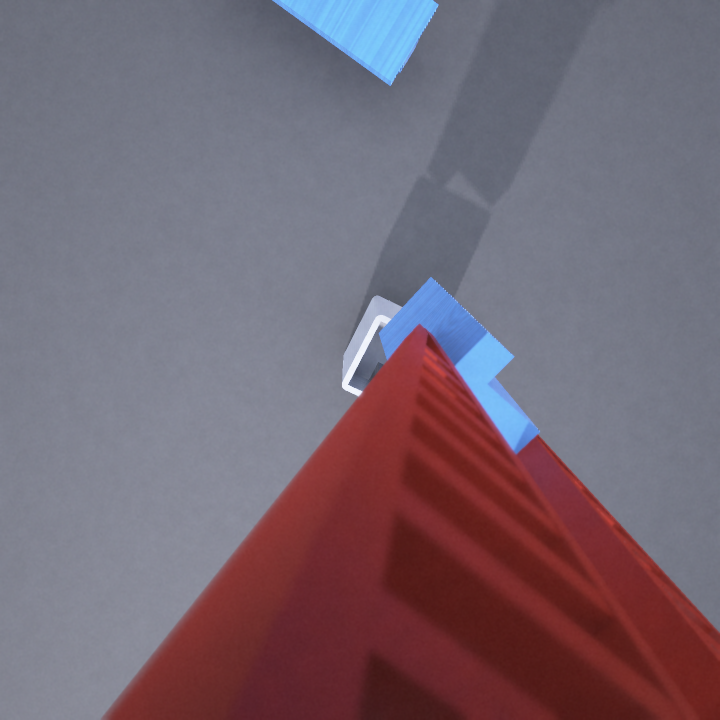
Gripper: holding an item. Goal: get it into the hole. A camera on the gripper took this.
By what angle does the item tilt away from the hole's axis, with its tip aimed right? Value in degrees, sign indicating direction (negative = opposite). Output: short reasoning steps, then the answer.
Tip at (431, 329)
50 mm back along its center line: (475, 395)
If it were straight, that would be at (465, 395)
The difference has a component of 9.8 px right
At about 5.2 px/mm, that's 9.8 / 5.2 = 1.9 mm
Its tail end leans asin(1.9 / 50) = 2° that way, so its tip points left
Answer: -2

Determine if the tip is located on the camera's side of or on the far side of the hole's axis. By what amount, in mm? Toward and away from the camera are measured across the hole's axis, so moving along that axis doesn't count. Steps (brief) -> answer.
Tip at (431, 329), hole at (397, 369)
Gap along the axis ≈ 3.5 mm
Pushed straight in, it lands at (430, 326)
Its miss has a component of 29.3 px towards the camera
Scale that way ≈ 3.29 px/mm
Offset = 29.3 / 3.29 = 8.9 mm
Answer: 8.9 mm to the camera's side

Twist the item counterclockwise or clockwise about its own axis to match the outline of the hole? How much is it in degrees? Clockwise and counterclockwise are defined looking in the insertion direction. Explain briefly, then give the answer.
Across its tip, its midline runs from (405, 356) to (458, 301)
Matched to the hole, that would run from (414, 362) to (449, 296)
So it's rolled about 16° clockwise
Answer: 16° counterclockwise

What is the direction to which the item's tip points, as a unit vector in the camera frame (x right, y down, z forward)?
[-0.05, -0.31, 0.95]
